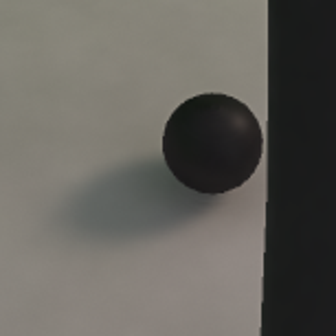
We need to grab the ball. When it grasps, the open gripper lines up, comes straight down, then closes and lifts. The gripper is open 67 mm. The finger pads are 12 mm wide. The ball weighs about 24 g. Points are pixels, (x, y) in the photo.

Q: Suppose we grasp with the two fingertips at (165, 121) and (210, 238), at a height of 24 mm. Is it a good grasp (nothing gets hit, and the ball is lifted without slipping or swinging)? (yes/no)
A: no
